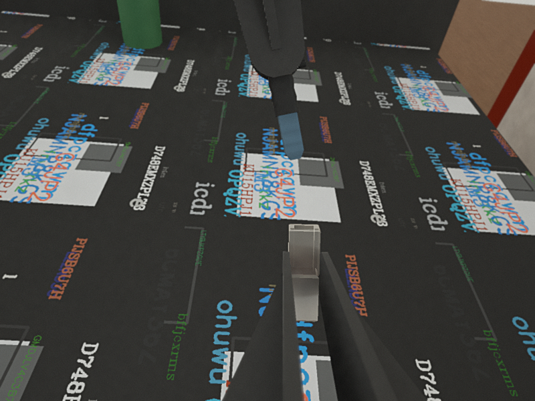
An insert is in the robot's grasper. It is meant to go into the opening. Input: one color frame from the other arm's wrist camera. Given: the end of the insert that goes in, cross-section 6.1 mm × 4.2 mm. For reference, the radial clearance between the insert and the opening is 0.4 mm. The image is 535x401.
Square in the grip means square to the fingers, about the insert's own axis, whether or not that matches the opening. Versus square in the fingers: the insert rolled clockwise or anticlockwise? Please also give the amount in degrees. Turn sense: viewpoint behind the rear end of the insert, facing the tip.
anticlockwise, 3 deg

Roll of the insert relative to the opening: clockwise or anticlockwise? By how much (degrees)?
anticlockwise, 6 deg

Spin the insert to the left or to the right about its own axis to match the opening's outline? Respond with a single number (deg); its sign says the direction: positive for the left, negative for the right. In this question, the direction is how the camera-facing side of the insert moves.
6

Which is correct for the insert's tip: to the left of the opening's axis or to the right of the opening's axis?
left

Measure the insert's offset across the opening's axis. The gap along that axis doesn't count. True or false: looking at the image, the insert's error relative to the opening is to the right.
False

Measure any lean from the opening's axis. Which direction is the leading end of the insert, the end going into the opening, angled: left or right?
right

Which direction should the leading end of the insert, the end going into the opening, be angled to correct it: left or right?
left
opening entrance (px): (304, 227)
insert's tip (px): (295, 159)
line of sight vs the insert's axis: 85 deg
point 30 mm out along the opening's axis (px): (306, 140)
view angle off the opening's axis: 76 deg
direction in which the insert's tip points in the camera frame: [0.20, 0.97, 0.17]
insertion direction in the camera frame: [0.00, 0.98, 0.18]
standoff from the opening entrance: 24 mm
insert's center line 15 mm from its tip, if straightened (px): (296, 113)
